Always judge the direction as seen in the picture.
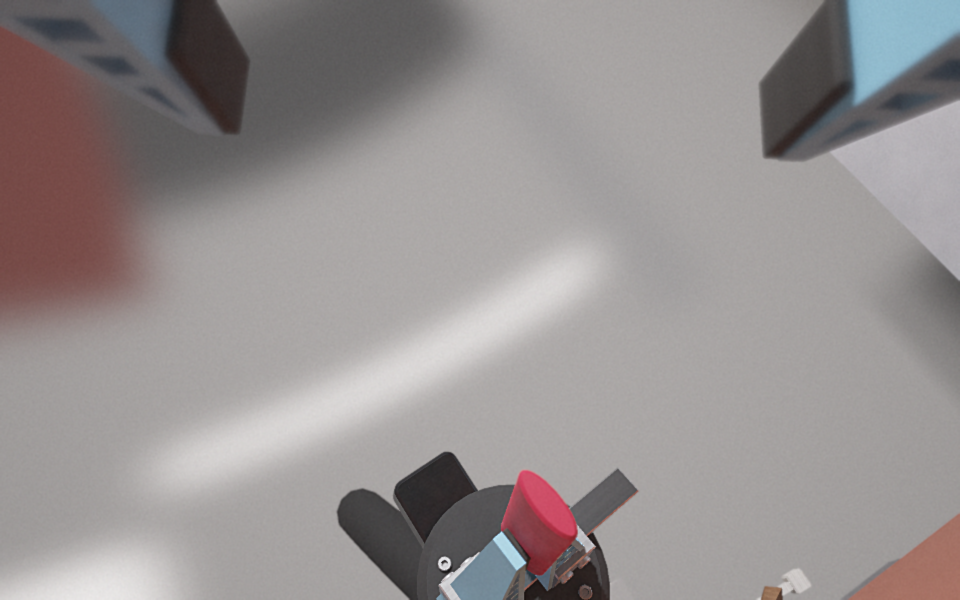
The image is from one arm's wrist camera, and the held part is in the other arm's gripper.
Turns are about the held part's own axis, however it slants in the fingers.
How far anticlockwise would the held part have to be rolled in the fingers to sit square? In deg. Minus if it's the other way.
0.0
